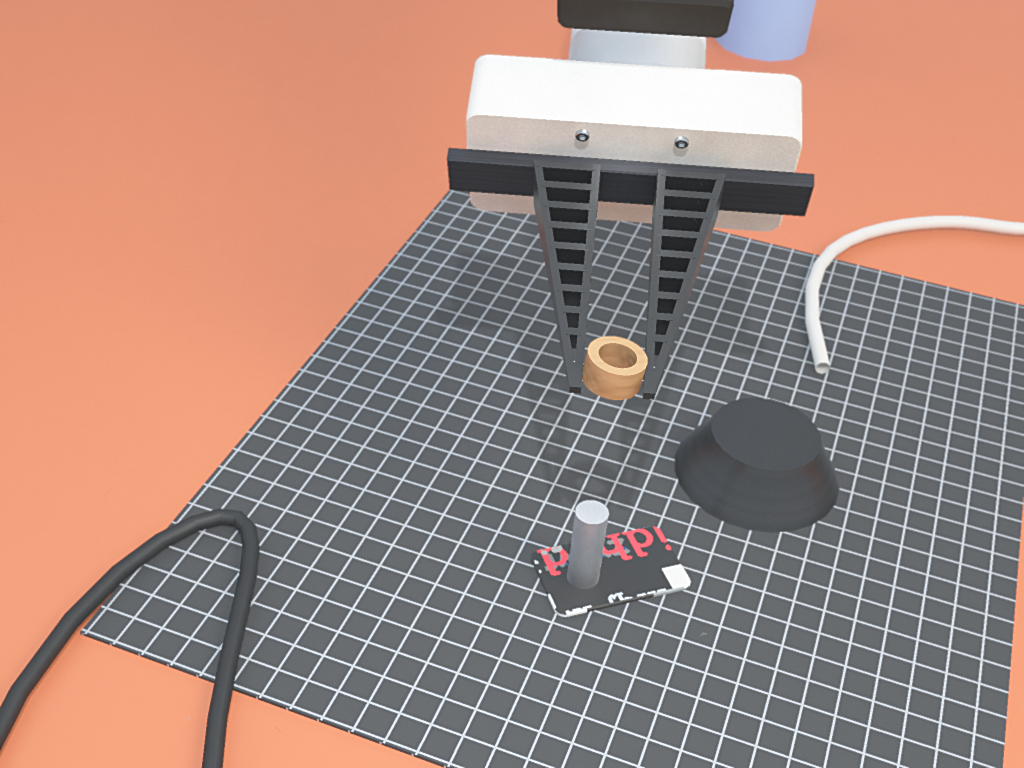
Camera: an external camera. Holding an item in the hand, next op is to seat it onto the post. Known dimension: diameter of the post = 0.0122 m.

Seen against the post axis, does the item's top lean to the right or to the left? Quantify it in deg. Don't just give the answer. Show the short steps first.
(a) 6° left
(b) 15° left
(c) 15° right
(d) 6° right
Leading end at (610, 380)
10 mm back along its center line: (617, 357)
If it were straight, that would be at (614, 356)
The difference has a component of 3.4 px to the right
At about 3.12 px/mm, that's 3.4 / 3.12 = 1.1 mm
Its top leans asin(1.1 / 10) = 6° that way, so its leading end points to the left
=> d

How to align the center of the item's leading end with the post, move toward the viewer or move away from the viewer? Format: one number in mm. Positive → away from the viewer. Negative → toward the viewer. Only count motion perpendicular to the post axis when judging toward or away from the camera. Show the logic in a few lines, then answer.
Leading end at (610, 380), post at (592, 512)
Gap along the axis ≈ 64.3 mm
Pushed straight on, it lands at (590, 519)
Its miss has a component of 7.4 px toward the viewer
Scale that way ≈ 1.97 px/mm
Offset = 7.4 / 1.97 = 3.8 mm
=> 3.8
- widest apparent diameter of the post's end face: 34 px
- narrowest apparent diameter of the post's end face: 24 px
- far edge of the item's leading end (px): (613, 362)
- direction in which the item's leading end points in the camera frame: [-0.17, 0.75, 0.64]
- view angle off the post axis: 45°
